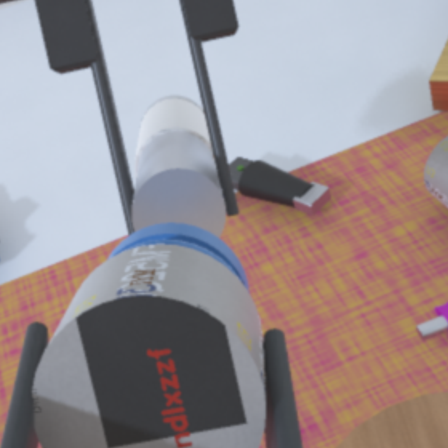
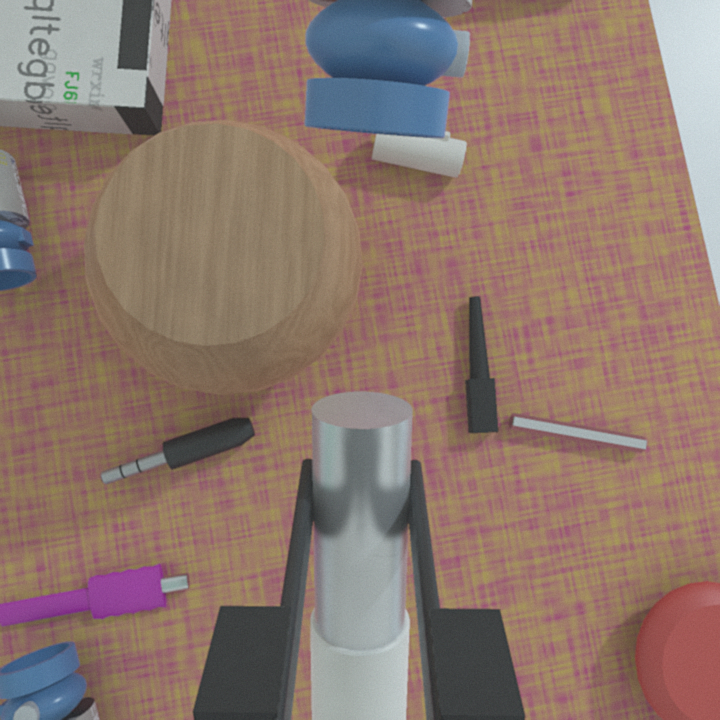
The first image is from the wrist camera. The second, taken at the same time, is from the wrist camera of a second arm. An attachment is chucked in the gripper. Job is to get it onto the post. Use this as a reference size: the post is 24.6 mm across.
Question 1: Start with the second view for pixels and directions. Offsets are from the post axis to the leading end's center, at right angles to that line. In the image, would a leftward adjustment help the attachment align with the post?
Yes

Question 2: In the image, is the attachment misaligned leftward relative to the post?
No

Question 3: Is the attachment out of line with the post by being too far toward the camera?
No

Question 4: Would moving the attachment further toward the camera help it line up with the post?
Yes

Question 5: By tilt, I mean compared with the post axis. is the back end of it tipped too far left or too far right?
right

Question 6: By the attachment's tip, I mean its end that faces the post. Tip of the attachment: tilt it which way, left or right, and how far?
4° to the right

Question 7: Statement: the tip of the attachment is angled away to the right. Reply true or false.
false
